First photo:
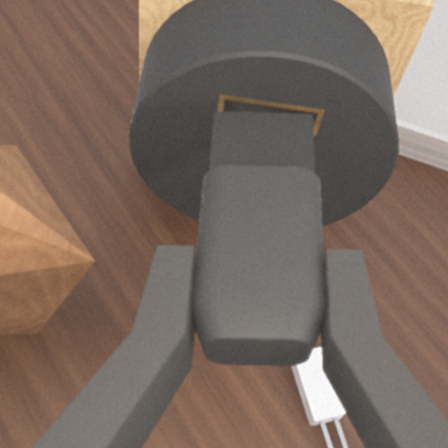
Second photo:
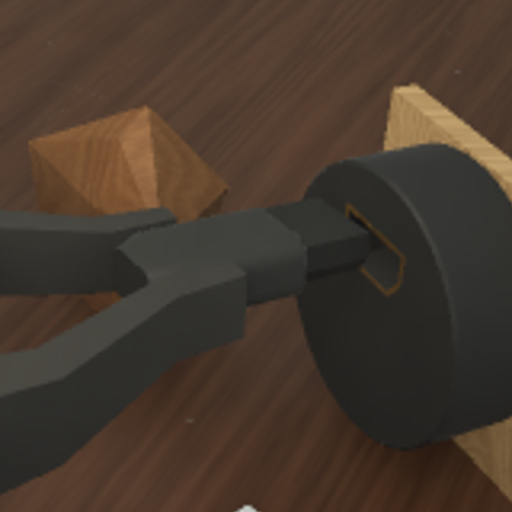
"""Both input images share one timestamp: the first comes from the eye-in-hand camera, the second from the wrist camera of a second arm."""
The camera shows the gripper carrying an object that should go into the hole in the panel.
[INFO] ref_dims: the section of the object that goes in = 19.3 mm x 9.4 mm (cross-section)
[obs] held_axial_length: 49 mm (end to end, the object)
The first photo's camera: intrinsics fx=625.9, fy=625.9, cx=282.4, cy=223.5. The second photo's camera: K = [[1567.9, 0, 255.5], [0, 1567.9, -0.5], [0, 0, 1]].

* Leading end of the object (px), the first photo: [263, 128]
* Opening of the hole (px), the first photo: [267, 122]
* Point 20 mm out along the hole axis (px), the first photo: [265, 195]
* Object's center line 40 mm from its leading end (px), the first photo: [258, 303]
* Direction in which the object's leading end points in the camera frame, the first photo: [0.00, -0.81, 0.59]
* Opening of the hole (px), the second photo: [371, 253]
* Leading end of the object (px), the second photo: [342, 235]
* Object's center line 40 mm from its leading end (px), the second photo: [171, 274]
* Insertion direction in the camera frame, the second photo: [0.86, -0.12, 0.49]
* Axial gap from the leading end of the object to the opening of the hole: 7.0 mm
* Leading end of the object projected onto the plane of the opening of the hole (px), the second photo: [370, 228]
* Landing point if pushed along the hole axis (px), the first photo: [264, 104]
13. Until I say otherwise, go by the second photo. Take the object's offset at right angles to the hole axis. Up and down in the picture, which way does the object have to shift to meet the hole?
Down
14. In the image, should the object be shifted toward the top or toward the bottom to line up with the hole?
Toward the bottom
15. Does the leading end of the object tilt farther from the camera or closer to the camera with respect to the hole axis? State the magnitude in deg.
Farther, 0.7°
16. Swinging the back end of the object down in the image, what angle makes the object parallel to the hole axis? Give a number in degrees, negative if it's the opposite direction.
0.2
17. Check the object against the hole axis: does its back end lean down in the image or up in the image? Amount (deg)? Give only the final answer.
Up, 0.2°
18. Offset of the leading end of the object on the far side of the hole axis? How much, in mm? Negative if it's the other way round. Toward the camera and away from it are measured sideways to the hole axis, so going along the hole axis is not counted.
-2.0
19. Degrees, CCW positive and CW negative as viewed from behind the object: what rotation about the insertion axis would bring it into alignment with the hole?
-8.4°
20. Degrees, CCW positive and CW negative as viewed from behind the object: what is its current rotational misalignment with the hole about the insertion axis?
8.4°
